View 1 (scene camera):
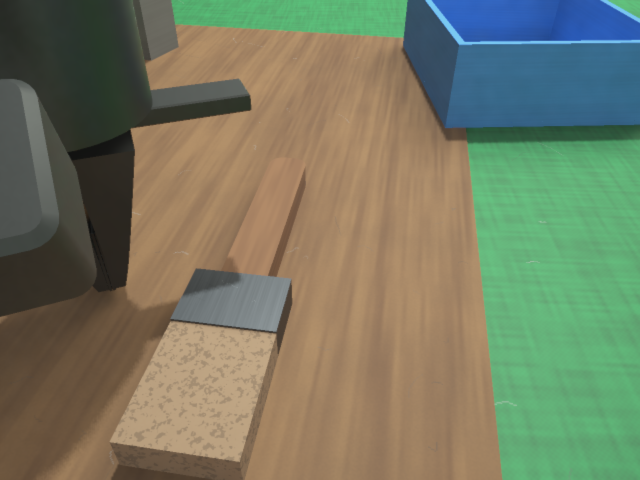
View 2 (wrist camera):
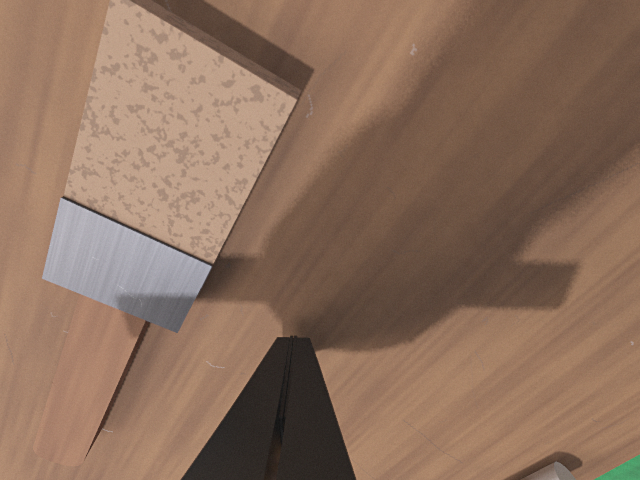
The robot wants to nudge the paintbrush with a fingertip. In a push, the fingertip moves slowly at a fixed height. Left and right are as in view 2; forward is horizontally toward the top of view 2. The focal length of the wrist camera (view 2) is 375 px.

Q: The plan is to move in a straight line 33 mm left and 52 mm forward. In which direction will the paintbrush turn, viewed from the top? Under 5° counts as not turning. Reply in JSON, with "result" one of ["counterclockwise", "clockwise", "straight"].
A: {"result": "counterclockwise"}

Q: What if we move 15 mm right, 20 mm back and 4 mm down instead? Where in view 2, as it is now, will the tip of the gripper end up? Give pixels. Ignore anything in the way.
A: [339, 383]
